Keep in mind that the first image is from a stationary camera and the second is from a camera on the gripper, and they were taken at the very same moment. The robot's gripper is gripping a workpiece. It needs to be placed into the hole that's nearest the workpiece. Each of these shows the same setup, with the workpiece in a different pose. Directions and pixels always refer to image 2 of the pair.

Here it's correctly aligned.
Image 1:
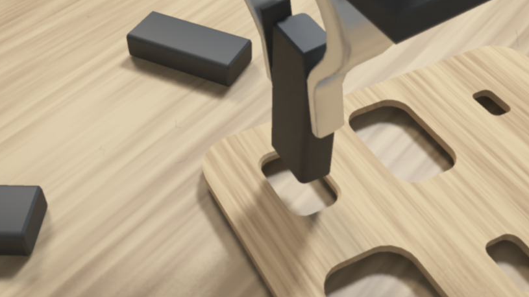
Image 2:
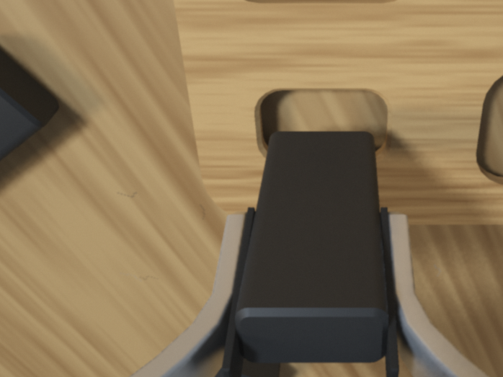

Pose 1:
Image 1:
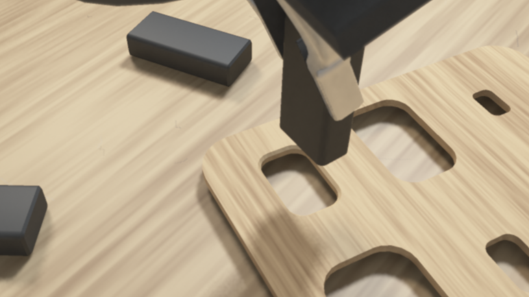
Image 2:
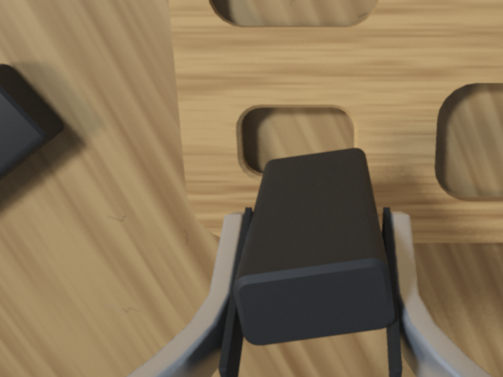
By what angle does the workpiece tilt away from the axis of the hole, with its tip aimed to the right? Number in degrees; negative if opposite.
-2
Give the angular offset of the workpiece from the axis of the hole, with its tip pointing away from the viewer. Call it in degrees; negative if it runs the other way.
0
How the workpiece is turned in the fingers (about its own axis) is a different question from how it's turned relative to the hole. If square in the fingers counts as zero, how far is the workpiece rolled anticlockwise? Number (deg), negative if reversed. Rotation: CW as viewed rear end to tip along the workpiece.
+8
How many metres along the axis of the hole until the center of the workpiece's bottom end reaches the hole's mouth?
0.0238 m

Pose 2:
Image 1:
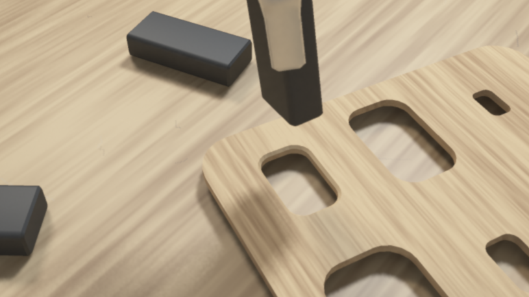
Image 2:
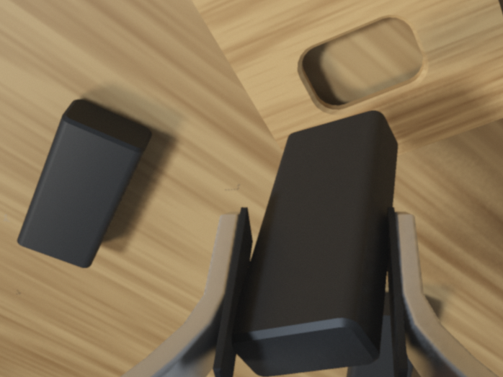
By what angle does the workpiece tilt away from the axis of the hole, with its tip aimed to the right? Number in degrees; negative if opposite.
+8
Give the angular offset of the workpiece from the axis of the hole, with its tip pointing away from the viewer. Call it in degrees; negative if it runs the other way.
-7
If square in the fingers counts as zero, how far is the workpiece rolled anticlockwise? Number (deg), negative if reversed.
+24
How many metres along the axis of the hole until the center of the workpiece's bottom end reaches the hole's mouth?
0.0285 m

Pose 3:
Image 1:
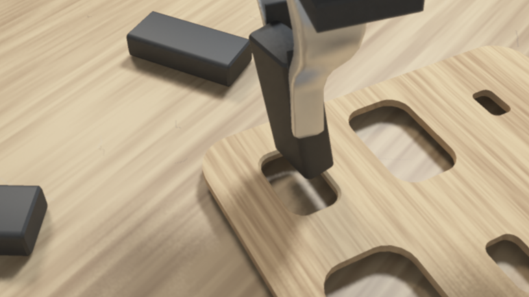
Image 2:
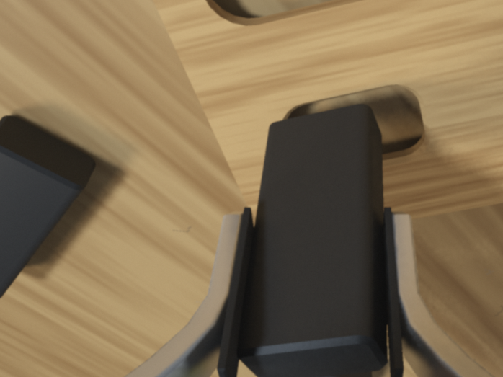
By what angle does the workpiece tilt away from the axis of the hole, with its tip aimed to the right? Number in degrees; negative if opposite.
+2
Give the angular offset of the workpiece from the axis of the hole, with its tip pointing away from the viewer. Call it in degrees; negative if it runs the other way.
-10
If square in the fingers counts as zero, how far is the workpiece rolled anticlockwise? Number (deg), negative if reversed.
+18
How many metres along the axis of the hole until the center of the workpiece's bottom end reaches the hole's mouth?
0.0034 m
